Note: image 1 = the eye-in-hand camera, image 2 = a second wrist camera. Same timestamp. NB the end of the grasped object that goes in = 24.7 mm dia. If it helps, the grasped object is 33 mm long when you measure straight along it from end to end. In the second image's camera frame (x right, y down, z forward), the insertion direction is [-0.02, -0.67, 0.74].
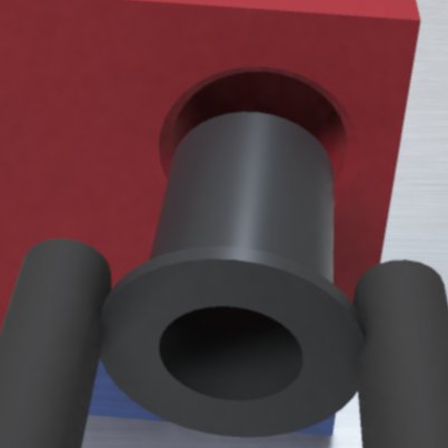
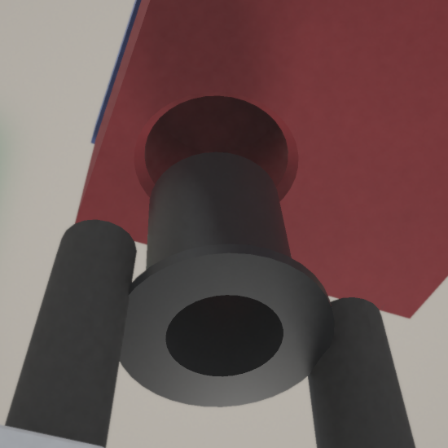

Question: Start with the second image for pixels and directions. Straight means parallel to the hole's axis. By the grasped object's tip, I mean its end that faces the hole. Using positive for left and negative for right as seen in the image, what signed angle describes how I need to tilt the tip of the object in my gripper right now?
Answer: -3°
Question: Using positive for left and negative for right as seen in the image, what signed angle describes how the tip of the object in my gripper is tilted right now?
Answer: 3°
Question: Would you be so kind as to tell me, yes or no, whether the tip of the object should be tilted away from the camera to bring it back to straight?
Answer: No
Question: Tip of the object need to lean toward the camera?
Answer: Yes
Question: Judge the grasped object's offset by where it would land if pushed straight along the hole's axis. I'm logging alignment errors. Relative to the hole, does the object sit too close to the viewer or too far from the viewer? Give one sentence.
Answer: It sits too far from the viewer.
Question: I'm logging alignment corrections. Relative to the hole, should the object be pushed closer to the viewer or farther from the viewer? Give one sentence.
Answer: It should be pushed closer to the viewer.
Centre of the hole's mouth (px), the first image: [258, 153]
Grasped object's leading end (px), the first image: [252, 177]
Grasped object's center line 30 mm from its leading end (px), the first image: [233, 334]
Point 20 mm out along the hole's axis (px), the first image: [252, 233]
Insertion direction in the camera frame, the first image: [0.07, -0.51, 0.86]
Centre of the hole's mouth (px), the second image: [216, 164]
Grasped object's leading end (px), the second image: [214, 208]
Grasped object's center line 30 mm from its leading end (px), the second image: [223, 322]
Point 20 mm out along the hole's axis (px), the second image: [215, 231]
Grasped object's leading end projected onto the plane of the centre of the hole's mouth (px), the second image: [214, 175]
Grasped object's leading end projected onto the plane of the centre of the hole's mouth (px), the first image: [255, 139]
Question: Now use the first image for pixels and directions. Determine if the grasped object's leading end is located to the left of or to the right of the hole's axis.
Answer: Left
